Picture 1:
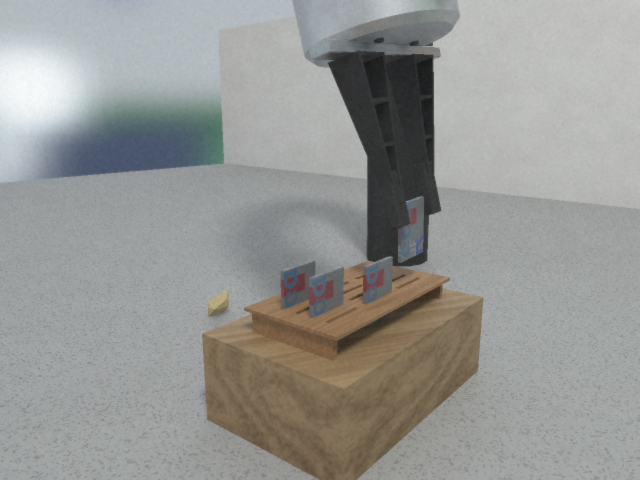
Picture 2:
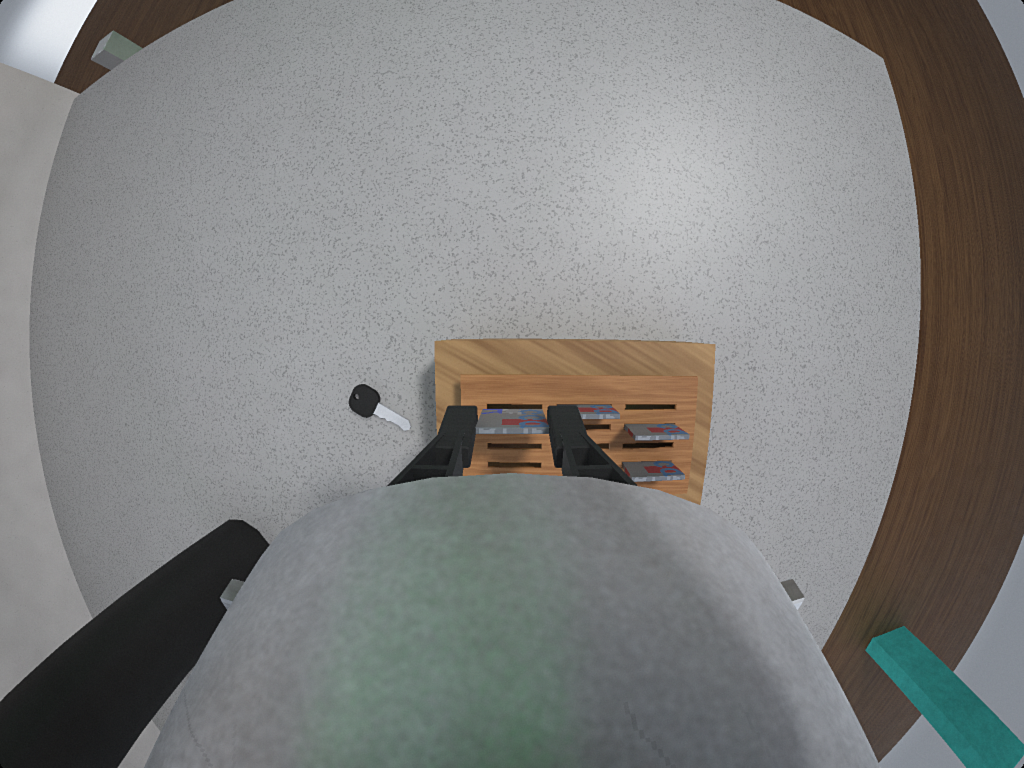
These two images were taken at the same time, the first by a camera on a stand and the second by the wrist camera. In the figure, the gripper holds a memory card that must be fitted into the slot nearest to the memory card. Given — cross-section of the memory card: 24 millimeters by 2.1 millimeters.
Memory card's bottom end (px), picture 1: [410, 257]
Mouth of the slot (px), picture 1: [407, 282]
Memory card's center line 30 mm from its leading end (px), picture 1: [411, 203]
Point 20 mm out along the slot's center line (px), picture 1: [409, 248]
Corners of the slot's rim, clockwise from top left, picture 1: [394, 287], [416, 277], [420, 277], [398, 288]
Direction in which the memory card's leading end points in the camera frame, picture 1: [0.03, 0.96, 0.28]
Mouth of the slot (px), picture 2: [514, 407]
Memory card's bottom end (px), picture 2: [512, 411]
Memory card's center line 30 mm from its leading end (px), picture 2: [512, 429]
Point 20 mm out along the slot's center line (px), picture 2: [511, 416]
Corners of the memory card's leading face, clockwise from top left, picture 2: [482, 408], [542, 408], [542, 413], [482, 413]
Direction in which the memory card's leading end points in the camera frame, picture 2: [0.00, -0.13, 0.99]
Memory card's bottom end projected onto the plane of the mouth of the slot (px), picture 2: [514, 404]
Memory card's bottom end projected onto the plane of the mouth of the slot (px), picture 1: [409, 283]
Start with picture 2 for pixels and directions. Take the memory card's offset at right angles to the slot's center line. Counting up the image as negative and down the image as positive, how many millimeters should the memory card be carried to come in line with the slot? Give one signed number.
+1.1 mm
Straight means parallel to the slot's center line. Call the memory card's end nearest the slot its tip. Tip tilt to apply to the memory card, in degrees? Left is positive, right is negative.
-3°
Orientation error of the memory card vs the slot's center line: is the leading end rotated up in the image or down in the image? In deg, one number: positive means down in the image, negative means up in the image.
0
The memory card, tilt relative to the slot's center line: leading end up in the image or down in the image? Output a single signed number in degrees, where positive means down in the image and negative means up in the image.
0
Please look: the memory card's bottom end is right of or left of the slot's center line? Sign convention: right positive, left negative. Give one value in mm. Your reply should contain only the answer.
-0.1
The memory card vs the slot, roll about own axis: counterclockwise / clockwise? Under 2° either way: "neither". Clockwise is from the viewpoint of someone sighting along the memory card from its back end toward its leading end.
neither
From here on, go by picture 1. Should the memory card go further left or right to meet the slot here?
left
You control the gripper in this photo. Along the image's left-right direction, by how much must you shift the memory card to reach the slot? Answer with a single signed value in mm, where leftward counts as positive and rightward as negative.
+1.0 mm
